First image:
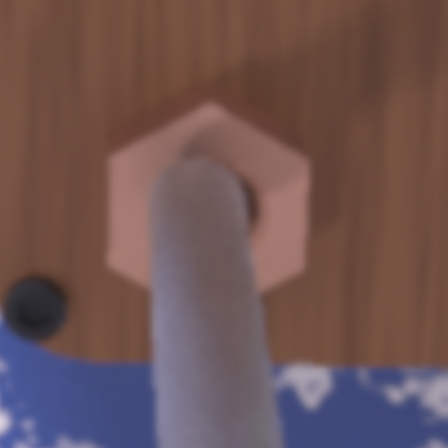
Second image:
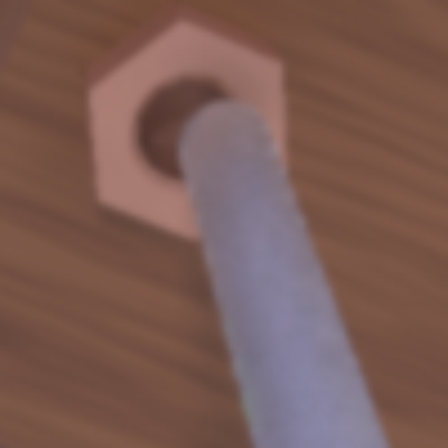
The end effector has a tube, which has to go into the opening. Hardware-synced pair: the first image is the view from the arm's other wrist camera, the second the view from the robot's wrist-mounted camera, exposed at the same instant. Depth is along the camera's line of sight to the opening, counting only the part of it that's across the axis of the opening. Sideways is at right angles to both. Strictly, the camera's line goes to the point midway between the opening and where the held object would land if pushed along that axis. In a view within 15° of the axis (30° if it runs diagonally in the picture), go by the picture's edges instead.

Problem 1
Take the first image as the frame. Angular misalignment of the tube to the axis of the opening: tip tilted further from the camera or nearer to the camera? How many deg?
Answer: 1 degree nearer
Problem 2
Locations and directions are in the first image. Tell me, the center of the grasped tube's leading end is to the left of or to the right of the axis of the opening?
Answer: left
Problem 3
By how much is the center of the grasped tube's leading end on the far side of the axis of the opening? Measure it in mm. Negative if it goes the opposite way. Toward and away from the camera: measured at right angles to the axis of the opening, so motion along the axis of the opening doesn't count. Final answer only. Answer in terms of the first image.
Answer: -3
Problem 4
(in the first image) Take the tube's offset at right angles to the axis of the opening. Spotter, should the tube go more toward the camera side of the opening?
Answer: No
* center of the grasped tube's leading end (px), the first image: (195, 204)
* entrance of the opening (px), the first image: (208, 213)
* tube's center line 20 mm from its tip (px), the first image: (204, 285)
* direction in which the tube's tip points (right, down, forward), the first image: [-0.03, -0.40, 0.92]
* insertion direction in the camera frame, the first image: [-0.01, -0.39, 0.92]
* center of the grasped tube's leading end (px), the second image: (225, 147)
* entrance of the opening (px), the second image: (188, 133)
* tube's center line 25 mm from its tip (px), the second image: (254, 241)
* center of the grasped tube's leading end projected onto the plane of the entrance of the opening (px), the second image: (219, 131)
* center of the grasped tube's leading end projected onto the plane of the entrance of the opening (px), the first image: (194, 186)
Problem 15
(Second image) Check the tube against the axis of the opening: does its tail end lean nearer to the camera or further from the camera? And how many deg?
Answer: 0 degrees
